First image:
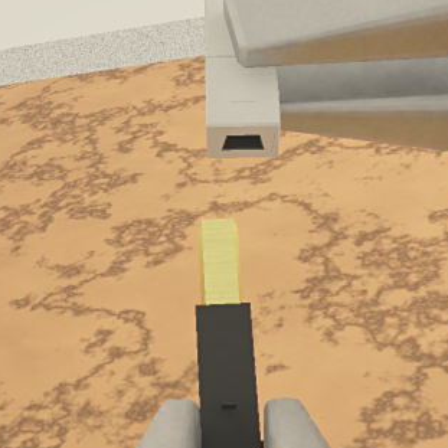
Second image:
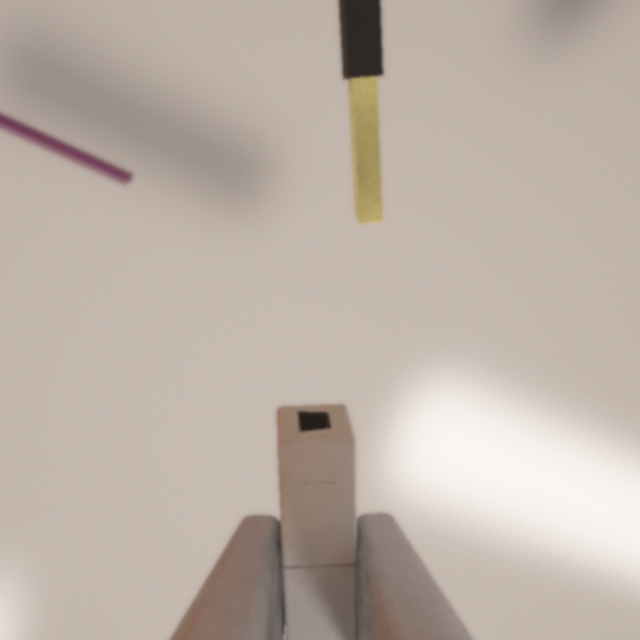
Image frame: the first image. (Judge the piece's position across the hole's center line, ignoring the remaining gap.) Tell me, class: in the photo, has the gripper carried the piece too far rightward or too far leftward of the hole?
It has carried it too far leftward.

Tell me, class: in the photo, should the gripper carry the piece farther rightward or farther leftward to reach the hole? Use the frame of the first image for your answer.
It should carry it farther rightward.

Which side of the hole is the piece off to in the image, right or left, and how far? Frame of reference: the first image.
Left, 4.4 mm

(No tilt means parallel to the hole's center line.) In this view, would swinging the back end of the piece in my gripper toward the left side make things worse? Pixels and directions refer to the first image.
No

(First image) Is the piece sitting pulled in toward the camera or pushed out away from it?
Pulled in toward the camera, 6.8 mm.

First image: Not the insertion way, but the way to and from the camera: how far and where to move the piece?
6.8 mm farther from the camera

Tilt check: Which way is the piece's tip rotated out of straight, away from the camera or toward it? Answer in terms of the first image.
The tip is rotated 3° toward the camera.

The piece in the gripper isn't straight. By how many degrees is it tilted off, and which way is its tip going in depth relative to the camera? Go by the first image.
3°, tip toward the camera

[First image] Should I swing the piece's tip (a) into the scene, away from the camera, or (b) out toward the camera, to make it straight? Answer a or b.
a
